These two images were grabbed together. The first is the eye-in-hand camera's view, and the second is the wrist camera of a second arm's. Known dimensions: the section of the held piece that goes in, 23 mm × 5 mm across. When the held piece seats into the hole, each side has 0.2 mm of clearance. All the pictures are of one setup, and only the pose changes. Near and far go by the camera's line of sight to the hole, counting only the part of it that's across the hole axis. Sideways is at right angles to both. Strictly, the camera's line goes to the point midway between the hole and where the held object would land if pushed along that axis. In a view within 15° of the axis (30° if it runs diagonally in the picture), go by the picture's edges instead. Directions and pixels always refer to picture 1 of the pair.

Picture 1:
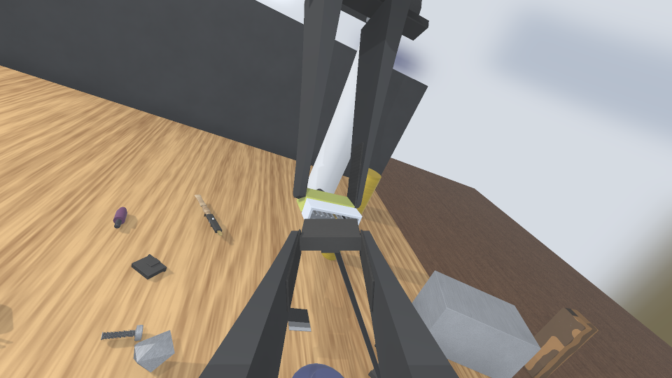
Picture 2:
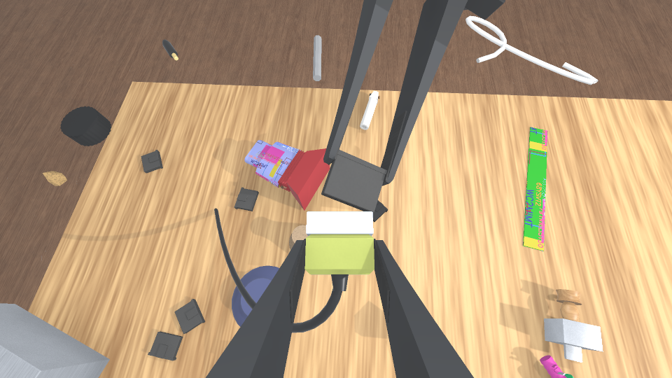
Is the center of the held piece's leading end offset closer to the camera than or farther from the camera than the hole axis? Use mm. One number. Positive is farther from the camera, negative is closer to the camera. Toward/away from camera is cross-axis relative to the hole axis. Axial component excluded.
-2.0

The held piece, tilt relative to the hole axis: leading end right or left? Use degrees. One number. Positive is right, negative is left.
11

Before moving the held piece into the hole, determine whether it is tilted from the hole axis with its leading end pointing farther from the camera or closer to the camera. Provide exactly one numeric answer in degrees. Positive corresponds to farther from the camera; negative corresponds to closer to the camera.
15

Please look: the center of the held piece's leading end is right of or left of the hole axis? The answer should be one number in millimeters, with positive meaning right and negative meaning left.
-2.5

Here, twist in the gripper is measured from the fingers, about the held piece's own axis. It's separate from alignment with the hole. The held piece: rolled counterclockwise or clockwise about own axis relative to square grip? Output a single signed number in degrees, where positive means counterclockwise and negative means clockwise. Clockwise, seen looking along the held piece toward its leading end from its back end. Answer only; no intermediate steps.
0

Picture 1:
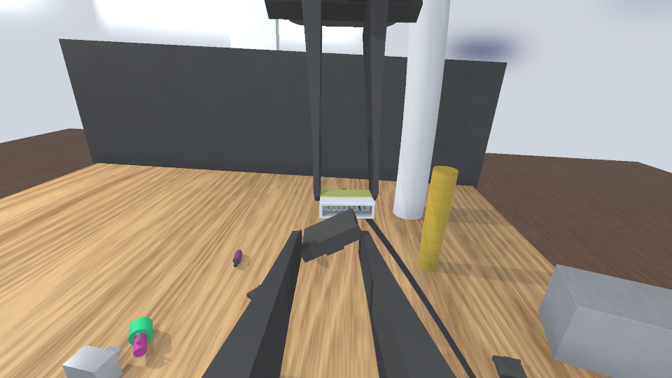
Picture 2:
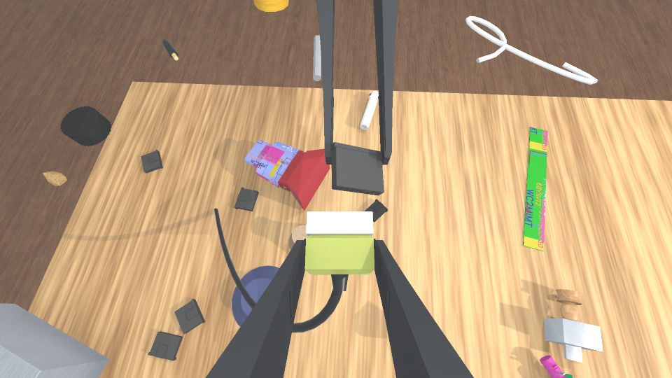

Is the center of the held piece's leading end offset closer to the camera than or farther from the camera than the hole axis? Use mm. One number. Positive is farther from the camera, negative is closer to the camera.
1.0

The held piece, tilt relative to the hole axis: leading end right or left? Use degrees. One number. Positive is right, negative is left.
-1

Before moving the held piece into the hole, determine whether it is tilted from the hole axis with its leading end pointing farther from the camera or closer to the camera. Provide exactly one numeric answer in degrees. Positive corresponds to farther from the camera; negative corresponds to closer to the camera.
-2

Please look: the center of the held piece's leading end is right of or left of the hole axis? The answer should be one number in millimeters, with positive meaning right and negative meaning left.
-8.1

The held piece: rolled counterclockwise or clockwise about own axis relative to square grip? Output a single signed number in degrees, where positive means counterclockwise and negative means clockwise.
25

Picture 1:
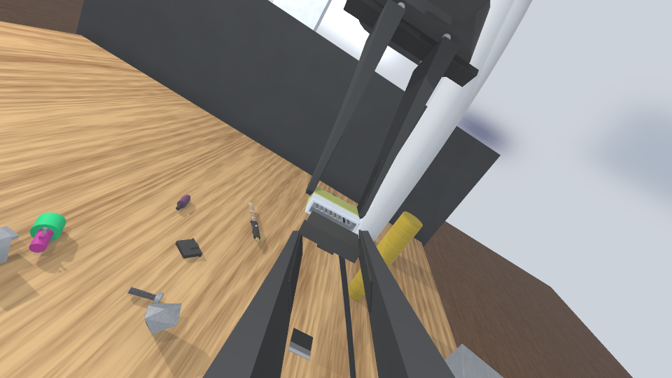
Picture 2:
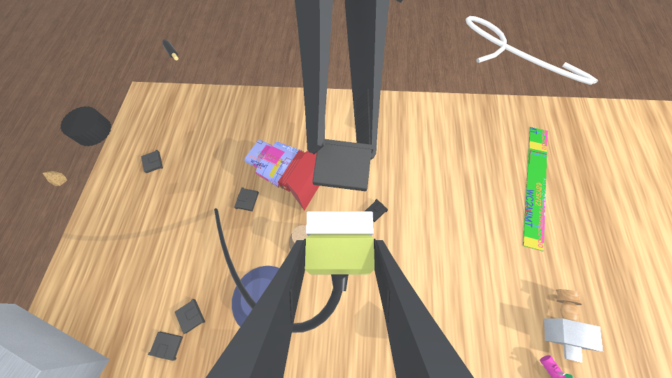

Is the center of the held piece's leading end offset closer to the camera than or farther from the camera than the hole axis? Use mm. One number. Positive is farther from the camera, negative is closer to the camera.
0.0

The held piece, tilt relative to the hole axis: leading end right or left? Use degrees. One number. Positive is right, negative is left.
4

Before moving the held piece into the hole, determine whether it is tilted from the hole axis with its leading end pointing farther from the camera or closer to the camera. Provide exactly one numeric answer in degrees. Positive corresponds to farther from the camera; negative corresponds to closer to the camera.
7

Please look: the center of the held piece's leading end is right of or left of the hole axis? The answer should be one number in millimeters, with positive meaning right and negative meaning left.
0.0

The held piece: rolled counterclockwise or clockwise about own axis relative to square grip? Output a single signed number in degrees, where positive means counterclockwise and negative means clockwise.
-28

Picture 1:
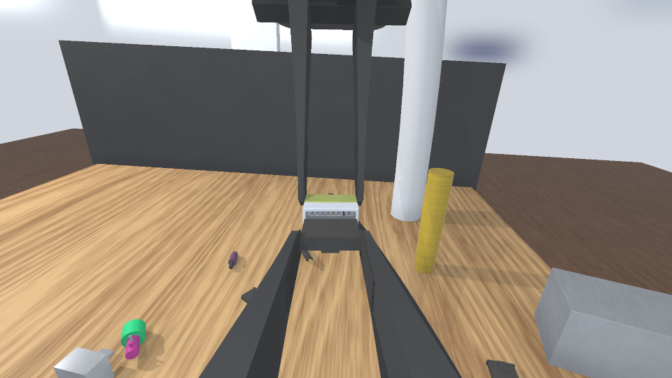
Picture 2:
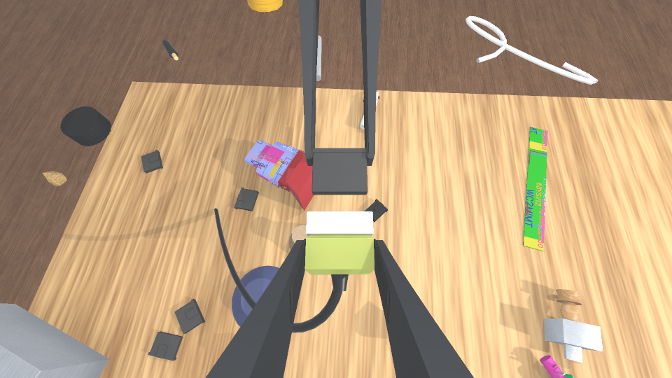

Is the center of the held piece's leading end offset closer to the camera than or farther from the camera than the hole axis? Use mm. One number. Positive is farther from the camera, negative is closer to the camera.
0.0

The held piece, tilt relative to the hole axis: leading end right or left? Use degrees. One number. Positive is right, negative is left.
0

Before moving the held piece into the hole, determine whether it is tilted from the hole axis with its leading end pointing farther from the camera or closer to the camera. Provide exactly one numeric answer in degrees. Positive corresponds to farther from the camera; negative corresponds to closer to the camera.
0

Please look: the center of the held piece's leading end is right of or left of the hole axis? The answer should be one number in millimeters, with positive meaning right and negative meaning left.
0.0

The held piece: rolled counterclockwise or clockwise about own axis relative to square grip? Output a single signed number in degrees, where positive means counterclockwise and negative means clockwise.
0

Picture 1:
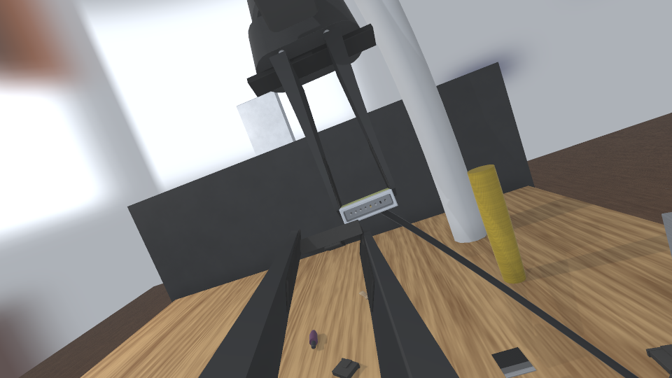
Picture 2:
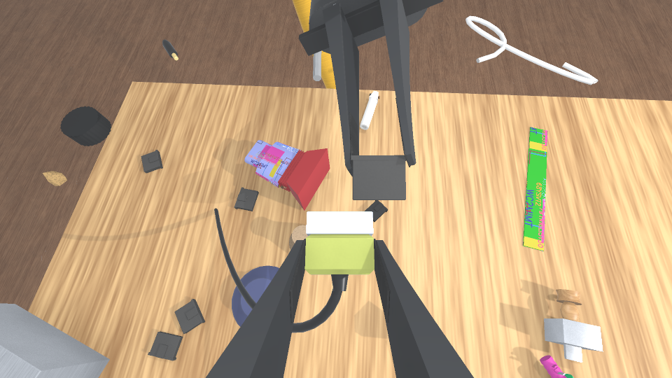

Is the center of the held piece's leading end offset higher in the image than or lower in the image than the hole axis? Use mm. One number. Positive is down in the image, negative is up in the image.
13.5

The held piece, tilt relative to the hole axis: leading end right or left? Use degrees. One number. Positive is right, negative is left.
6

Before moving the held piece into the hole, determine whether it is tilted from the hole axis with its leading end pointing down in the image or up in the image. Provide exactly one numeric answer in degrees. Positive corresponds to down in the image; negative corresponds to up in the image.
15

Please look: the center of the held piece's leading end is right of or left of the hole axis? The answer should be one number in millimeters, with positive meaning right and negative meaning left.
-13.1

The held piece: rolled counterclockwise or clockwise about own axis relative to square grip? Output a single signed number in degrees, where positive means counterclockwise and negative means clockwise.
18

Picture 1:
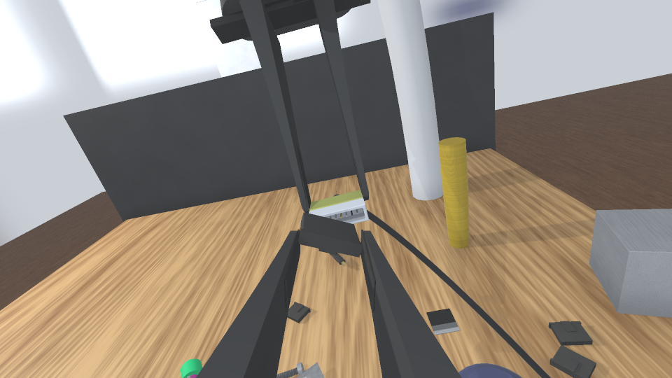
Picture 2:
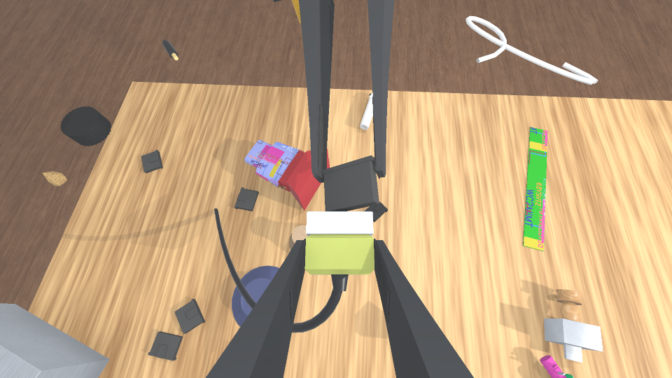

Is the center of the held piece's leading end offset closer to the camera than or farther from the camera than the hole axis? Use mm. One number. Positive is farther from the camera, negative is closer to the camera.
0.9

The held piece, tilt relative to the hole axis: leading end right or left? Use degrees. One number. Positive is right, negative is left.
-4

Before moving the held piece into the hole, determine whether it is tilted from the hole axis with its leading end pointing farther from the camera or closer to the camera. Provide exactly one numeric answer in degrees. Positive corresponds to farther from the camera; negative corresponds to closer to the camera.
-2

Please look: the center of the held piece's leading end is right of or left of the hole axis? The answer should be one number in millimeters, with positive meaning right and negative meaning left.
-4.8

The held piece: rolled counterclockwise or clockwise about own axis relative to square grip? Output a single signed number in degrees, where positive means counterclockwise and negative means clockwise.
-16
